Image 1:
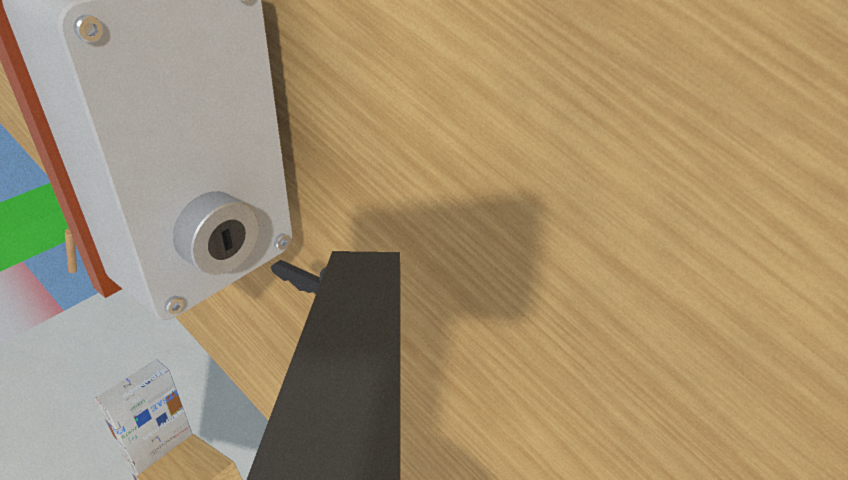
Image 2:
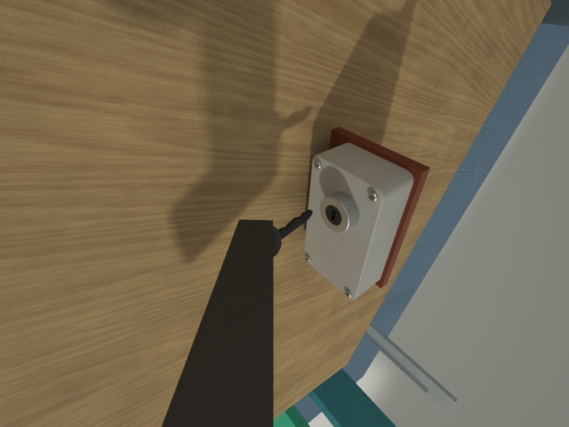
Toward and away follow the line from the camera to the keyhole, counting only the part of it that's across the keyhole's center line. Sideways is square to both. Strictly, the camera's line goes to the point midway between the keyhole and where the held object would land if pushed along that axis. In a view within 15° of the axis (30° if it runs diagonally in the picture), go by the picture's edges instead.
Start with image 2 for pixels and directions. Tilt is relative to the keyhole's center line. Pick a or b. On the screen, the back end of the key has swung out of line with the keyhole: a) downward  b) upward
a

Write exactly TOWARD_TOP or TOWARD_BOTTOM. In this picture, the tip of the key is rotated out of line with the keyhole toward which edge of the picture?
TOWARD_TOP

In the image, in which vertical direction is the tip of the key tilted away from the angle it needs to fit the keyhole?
Up

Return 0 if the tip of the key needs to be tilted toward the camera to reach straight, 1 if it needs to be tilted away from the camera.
1

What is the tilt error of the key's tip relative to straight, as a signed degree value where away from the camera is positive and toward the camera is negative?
-8°

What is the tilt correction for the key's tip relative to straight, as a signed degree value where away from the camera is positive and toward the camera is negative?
+8°

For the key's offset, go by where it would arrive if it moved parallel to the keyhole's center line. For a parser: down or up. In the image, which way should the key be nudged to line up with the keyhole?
down
